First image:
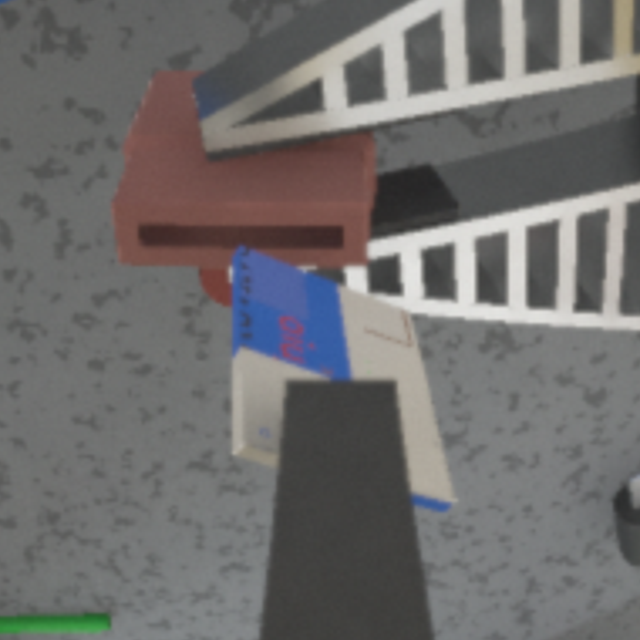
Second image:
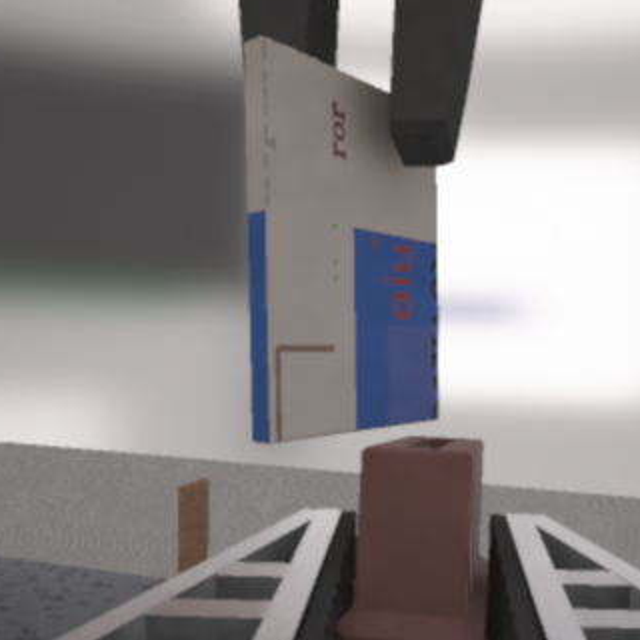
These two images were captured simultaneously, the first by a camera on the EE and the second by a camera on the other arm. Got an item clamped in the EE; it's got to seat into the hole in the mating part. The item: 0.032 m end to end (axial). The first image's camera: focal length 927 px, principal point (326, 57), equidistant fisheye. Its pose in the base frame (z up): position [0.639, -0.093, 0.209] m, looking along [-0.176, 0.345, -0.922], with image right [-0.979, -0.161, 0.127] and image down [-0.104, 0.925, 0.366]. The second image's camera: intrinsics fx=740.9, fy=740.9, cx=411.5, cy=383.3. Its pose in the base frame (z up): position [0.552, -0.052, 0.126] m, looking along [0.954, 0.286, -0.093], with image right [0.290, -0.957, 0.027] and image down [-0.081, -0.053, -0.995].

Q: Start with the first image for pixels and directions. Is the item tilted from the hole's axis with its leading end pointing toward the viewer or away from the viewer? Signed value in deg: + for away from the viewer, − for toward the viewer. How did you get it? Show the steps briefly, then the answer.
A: Leading end at (323, 284)
10 mm back along its center line: (330, 337)
If it were straight, that would be at (322, 334)
The difference has a component of 2.4 px away from the viewer
At about 6.67 px/mm, that's 2.4 / 6.67 = 0.4 mm
Its back end leans asin(0.4 / 10) = 2° that way, so its leading end points toward the viewer
Final answer: -2
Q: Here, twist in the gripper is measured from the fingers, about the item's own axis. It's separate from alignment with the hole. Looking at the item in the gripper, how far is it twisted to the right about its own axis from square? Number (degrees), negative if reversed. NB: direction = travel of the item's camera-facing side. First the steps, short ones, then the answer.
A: Across its leading end, its midline runs from (236, 250) to (404, 315)
Square in the fingers, that would run from (226, 288) to (418, 279)
So it's rolled about 29° to the right
Final answer: 29
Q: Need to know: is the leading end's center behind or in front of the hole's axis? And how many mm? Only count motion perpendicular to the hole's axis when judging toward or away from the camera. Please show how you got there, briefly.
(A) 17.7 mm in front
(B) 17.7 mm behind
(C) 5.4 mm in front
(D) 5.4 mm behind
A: The first image: leading end at (323, 284), hole at (239, 237)
The second image: leading end at (357, 429), hole at (434, 442)
Let g be the gap along the axis, d the offset away from the first image's camera, and s the offset to the right in the first image
s ≈ 10.7 mm
In the first image it looks 4.4 mm out along the axis: 0.55 g + 0.83 d - 0.07 s = 4.4
In the second image it looks 0.8 mm out along the axis: 1.0 g + 0.01 d - 0.04 s = 0.8
Solving: g = 1.2 mm, d = 5.4 mm
Final answer: D
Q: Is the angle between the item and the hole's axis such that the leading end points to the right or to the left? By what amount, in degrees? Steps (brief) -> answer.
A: Leading end at (323, 284)
10 mm back along its center line: (330, 337)
If it were straight, that would be at (322, 334)
The difference has a component of 7.5 px to the right
At about 8.67 px/mm, that's 7.5 / 8.67 = 0.9 mm
Its back end leans asin(0.9 / 10) = 5° that way, so its leading end points to the left
Final answer: 5° left
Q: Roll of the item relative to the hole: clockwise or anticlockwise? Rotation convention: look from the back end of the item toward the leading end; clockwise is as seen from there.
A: Clockwise
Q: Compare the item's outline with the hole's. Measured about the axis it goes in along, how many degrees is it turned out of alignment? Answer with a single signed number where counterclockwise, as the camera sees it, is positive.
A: -29 degrees
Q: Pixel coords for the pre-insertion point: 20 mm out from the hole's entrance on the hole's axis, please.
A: (224, 339)
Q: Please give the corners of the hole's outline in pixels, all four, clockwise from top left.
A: (137, 223), (343, 226), (342, 249), (139, 246)
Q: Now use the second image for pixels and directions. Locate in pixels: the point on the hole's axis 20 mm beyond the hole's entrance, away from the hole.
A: (442, 254)
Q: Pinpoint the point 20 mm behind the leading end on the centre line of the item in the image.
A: (355, 213)
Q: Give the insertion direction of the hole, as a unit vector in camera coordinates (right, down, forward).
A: [-0.04, 1.00, -0.03]
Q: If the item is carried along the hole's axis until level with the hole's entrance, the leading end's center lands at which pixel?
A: (357, 443)
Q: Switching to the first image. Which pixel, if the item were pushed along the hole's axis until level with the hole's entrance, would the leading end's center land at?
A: (323, 279)
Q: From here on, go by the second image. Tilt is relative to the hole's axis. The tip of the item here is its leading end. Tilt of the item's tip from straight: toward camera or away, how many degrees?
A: Away, 4°
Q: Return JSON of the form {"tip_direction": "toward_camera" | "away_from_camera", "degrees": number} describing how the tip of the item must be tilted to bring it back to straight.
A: {"tip_direction": "toward_camera", "degrees": 4}
